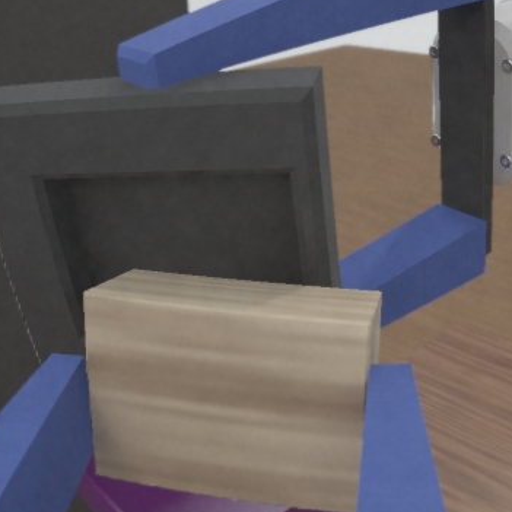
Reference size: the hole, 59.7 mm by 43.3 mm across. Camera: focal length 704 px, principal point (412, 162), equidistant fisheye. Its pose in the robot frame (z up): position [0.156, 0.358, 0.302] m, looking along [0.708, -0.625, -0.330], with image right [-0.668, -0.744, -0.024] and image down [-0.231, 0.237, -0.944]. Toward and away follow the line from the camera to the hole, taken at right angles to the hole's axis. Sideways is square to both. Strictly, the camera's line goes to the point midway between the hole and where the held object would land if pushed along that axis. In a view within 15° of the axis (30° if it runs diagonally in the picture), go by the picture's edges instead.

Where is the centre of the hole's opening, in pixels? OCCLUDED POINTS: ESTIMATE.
(173, 265)
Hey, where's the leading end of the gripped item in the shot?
(251, 367)
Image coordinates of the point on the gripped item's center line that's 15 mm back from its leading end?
(233, 390)
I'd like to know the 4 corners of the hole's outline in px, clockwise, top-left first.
(39, 182), (288, 176), (309, 341), (84, 335)
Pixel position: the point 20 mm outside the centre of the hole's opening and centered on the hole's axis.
(145, 316)
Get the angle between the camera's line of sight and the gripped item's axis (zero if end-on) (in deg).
24 degrees
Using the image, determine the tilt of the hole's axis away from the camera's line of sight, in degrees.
38 degrees
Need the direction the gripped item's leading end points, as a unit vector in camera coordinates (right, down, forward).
[0.04, -0.04, 1.00]
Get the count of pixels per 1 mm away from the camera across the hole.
3.4
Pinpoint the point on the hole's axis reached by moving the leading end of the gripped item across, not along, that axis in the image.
(155, 298)
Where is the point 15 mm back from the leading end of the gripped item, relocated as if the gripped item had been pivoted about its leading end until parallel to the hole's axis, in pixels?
(238, 413)
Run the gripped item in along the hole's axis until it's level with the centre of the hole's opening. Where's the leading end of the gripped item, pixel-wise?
(262, 330)
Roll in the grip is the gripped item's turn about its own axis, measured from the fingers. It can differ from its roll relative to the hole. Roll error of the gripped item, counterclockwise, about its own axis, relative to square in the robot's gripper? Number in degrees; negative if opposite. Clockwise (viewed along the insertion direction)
-5
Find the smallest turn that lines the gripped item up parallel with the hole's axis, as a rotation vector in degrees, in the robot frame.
[-15, -16, 1]
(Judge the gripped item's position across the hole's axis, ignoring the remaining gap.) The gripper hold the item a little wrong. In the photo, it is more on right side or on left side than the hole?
Right side
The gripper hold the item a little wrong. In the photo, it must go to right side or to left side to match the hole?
Left side
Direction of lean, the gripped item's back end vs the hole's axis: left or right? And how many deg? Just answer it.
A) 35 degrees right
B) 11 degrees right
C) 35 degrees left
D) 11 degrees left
D
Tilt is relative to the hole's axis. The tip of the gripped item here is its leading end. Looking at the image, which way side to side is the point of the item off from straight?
Right
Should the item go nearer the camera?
Yes
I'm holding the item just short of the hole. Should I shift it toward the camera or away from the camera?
I should shift it toward the camera.
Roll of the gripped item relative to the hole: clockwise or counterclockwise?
Clockwise
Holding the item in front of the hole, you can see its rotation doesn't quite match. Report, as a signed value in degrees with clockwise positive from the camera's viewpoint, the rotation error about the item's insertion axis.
+5 degrees
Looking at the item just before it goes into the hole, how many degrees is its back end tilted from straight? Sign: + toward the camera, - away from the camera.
+19°
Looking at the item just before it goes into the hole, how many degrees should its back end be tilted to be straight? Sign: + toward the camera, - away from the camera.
-19°
